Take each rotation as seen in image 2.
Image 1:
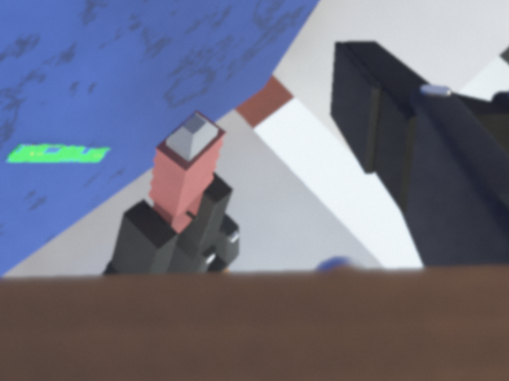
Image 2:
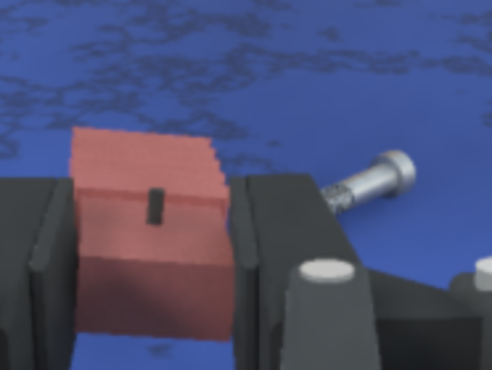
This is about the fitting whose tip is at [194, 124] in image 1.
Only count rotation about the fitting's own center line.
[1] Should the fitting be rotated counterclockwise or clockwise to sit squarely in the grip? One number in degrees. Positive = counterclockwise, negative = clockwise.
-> +6
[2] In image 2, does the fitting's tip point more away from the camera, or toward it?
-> away
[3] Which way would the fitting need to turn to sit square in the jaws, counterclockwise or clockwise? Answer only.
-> counterclockwise
